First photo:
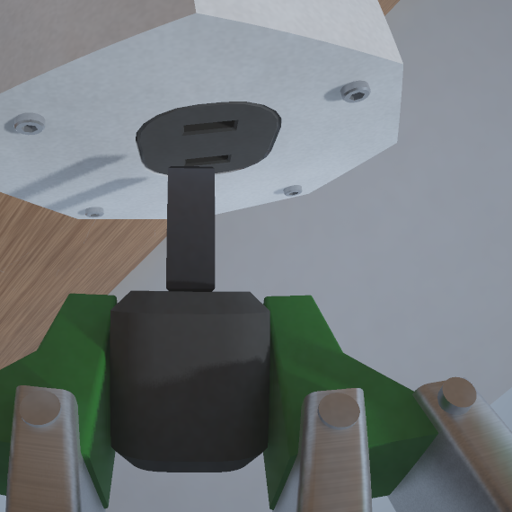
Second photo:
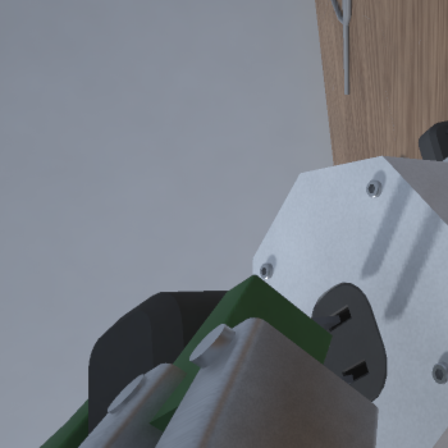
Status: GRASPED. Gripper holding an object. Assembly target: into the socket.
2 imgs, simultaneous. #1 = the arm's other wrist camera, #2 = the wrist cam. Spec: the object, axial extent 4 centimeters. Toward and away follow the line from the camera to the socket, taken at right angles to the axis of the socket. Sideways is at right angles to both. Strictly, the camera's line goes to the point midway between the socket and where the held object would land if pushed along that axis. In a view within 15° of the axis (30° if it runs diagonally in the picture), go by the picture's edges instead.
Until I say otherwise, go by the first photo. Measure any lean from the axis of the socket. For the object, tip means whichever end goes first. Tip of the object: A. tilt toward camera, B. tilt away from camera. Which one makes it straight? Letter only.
B

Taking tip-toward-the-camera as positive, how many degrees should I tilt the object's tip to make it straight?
-5 degrees

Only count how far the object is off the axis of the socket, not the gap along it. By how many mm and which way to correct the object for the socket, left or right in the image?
3 mm right

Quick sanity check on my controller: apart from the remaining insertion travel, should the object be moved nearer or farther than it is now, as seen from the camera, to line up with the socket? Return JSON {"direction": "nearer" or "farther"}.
{"direction": "farther"}

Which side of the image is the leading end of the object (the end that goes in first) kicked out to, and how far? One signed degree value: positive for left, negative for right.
-7°
